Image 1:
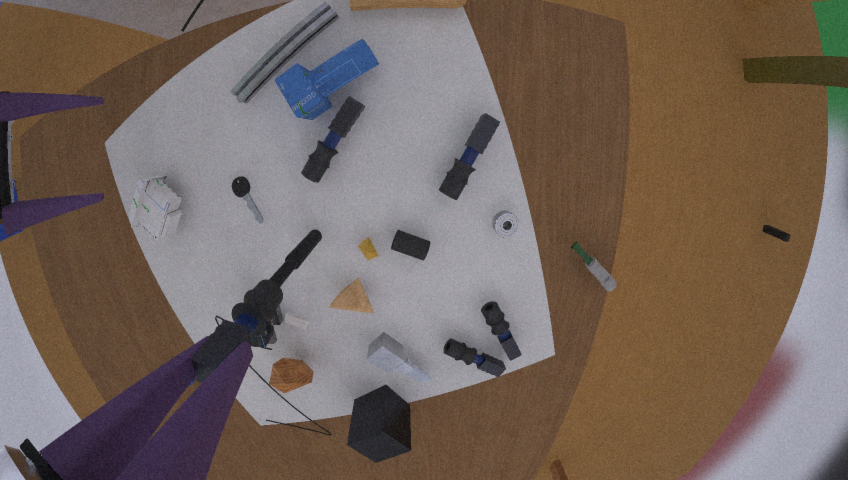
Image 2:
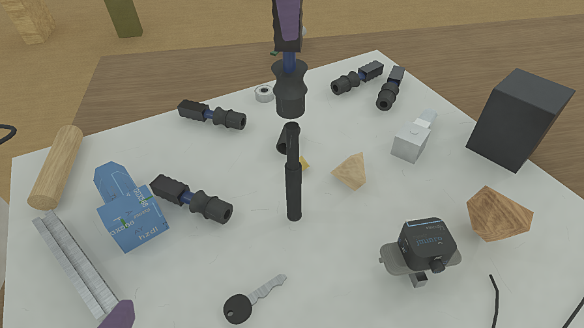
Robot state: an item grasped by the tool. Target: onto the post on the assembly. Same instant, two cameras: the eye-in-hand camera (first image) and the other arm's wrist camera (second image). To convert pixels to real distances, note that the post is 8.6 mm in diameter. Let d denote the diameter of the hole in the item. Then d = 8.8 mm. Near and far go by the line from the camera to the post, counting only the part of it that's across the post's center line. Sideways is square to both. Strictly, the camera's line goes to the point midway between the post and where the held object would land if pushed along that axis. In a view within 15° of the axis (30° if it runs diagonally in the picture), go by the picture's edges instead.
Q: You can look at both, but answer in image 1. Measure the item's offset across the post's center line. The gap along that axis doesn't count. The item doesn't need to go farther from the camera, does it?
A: Yes, it does.
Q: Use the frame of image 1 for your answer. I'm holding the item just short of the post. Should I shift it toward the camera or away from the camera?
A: I should shift it away from the camera.
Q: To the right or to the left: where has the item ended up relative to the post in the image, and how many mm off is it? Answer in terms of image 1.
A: To the right, 1.3 mm
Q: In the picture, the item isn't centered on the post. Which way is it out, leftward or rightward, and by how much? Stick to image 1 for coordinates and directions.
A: Rightward, 1.3 mm
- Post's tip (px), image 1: [273, 285]
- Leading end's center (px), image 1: [269, 292]
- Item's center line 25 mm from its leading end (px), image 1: [252, 314]
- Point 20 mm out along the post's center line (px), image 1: [260, 301]
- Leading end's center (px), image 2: [290, 110]
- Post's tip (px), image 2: [292, 125]
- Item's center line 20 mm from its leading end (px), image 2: [289, 82]
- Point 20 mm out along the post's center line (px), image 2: [291, 99]
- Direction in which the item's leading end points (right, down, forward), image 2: [0.01, 0.69, 0.73]
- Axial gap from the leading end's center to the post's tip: 10.4 mm
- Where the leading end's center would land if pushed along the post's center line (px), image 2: [291, 123]
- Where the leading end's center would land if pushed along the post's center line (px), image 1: [276, 284]
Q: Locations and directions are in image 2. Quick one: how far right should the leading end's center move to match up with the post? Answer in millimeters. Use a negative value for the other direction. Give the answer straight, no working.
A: 0.7
